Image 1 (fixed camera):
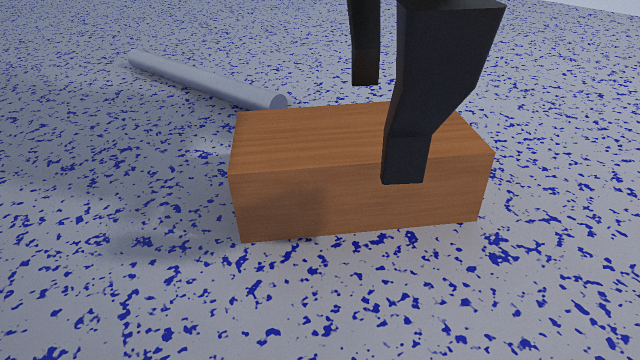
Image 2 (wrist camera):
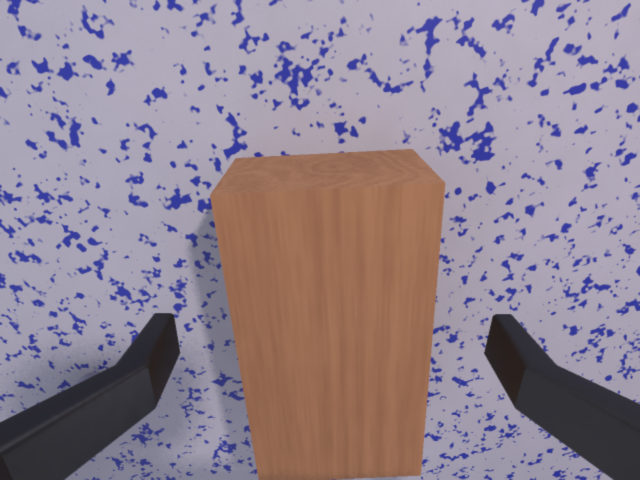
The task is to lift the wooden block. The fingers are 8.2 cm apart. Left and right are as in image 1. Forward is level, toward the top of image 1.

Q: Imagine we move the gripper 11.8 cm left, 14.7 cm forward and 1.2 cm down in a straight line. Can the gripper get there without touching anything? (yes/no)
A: no
